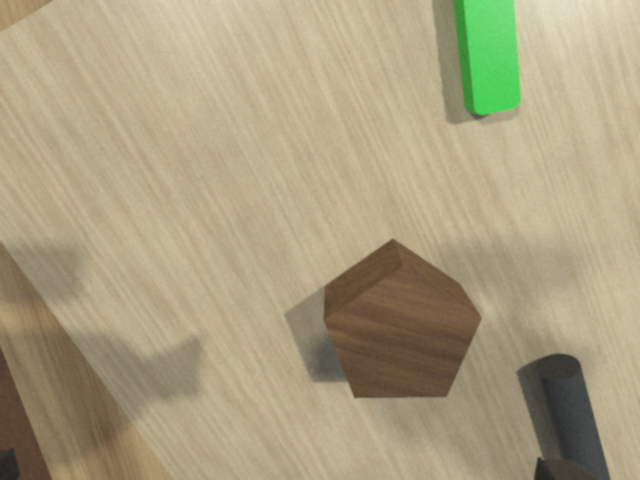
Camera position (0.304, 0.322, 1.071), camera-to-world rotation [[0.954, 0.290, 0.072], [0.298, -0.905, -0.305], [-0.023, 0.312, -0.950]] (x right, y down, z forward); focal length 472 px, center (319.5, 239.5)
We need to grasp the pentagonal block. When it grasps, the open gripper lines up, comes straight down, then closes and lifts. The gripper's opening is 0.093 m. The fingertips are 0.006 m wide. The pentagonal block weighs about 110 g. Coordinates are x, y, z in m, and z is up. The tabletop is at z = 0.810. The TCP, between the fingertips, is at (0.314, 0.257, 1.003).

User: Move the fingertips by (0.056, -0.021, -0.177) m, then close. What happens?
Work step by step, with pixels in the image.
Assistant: Open fingertips: (313, 276) and (480, 277)
Their height above the table: 0.016 m
Way in: clear.
The fingers overlap it by 0.028 m from their tips.
They meet a corner or a slope.
That's too steep for friction to hold.
Answer: It slips out as the fingers close.

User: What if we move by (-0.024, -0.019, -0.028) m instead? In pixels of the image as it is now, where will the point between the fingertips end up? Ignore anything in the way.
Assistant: (172, 412)

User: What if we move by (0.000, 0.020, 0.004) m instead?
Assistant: (304, 388)
